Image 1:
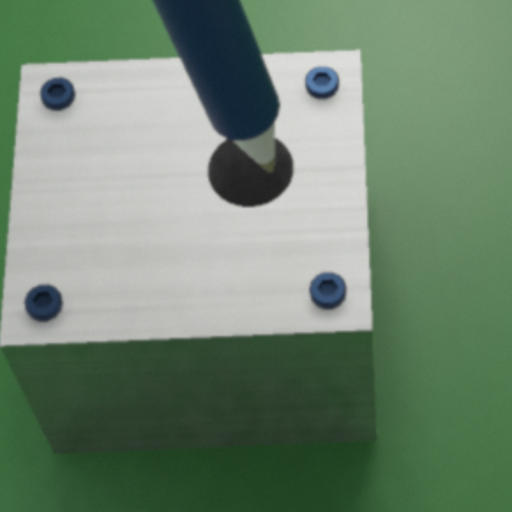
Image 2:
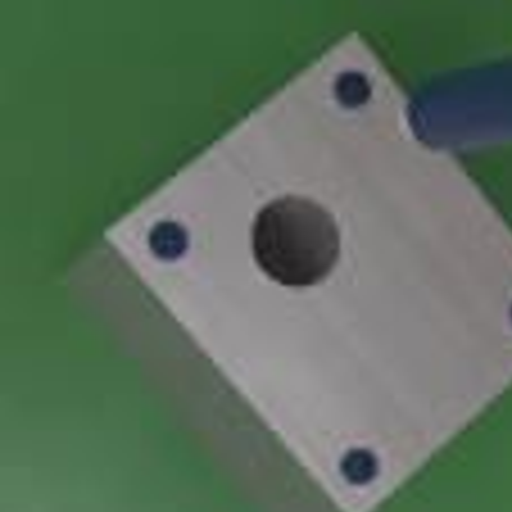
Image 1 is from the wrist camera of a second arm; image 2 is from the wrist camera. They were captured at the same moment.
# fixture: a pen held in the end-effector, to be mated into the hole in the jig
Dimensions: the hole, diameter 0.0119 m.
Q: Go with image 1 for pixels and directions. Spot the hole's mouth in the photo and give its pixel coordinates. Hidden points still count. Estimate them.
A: x=250, y=169
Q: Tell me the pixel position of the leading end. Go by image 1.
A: x=270, y=169
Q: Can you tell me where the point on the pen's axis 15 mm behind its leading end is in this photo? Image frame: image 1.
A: x=241, y=103
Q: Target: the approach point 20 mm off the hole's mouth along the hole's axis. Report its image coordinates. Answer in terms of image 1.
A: x=238, y=92
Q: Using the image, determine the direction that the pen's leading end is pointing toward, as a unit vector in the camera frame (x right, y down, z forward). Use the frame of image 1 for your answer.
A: [0.18, 0.55, 0.81]
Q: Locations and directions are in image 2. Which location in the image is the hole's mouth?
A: x=296, y=241
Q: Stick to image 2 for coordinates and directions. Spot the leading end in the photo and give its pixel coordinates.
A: x=395, y=122
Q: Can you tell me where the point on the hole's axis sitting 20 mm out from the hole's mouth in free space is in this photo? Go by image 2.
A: x=340, y=214
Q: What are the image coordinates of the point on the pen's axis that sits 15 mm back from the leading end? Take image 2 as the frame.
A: x=446, y=113
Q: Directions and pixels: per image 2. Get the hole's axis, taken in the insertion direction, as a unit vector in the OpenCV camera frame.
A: [-0.40, -0.01, 0.91]
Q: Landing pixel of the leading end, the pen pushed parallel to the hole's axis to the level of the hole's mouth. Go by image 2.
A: x=343, y=159
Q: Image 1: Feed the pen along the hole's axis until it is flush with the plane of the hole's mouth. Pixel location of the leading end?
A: x=281, y=247
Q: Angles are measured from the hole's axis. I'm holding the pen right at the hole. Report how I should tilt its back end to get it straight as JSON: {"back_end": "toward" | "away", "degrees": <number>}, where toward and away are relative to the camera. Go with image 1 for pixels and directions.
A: {"back_end": "toward", "degrees": 3}
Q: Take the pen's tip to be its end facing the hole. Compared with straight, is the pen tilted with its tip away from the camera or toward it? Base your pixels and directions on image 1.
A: It's tilted with its tip toward the camera.
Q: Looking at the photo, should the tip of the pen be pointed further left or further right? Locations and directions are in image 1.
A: It should be pointed further left.
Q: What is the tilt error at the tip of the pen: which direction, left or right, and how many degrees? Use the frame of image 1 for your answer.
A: Right, 8°
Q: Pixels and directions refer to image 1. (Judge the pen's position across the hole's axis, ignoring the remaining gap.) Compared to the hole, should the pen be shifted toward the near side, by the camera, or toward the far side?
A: Toward the far side, 12.6 mm.
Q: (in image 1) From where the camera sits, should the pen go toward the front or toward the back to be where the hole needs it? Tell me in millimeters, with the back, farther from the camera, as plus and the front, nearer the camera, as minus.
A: +12.6 mm
